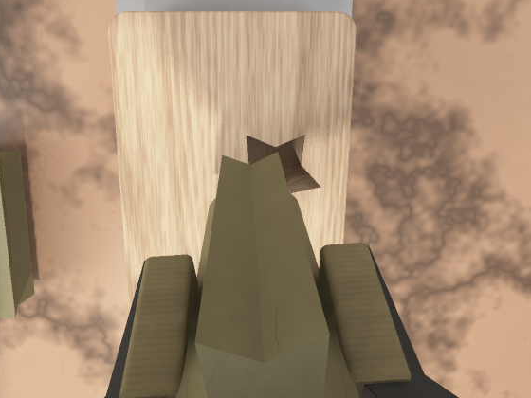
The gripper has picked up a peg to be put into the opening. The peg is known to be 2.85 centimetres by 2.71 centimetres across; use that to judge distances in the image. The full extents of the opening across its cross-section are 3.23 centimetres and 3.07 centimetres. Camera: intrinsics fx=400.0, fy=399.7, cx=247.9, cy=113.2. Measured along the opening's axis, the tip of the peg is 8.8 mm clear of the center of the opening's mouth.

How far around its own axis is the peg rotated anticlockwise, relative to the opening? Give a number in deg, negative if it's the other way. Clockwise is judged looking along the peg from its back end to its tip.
4
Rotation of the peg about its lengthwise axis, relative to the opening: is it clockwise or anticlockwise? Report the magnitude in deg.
4° anticlockwise
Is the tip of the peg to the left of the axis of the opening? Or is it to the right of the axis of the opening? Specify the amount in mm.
8.2 mm left
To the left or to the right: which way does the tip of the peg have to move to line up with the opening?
right
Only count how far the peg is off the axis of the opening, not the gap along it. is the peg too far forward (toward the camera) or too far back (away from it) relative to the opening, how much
too far back, 0.7 mm
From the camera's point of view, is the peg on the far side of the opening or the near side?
The far side
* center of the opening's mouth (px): [275, 173]
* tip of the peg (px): [252, 189]
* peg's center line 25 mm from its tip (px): [254, 228]
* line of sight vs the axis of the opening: 22°
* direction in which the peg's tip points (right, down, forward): [-0.02, -0.22, 0.97]
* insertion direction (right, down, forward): [-0.02, -0.22, 0.97]
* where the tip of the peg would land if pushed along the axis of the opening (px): [251, 178]
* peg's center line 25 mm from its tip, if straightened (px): [255, 228]
